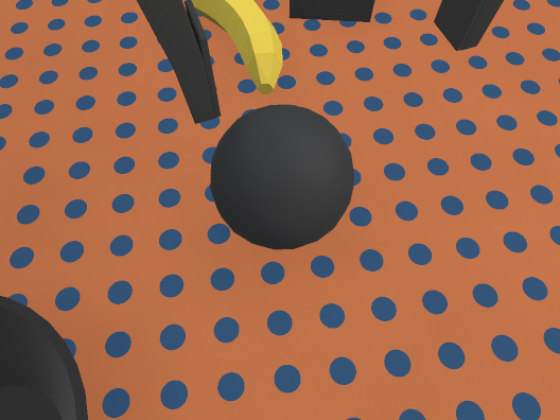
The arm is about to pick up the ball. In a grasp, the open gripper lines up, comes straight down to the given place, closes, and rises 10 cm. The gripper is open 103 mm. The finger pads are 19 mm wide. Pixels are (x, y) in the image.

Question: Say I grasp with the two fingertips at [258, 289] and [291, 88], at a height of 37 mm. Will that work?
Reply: Yes
